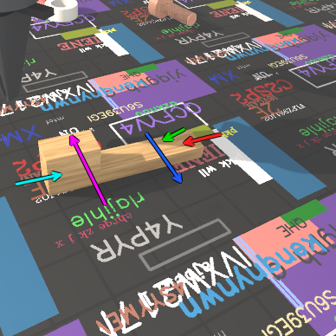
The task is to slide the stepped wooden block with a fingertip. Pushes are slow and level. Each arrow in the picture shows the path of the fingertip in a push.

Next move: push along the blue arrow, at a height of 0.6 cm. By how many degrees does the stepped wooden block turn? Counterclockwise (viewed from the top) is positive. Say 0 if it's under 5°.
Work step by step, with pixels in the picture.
The push goes from (146, 133) to (180, 181).
In the picture, it goes mostly down.
The center of mass is at (104, 159). Projected to the push's height, it's at (104, 166).
The push's line passes right of the center of mass.
Pushing down, right of the center of mass, turns it clockwise.
Answer: -37
